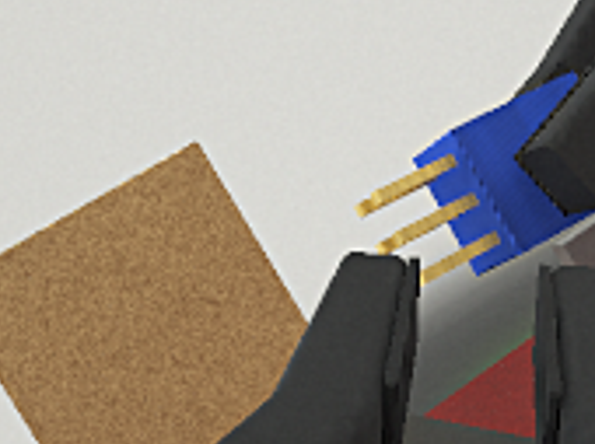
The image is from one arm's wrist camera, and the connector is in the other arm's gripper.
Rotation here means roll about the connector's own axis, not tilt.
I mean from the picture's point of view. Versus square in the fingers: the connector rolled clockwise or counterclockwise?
Counterclockwise
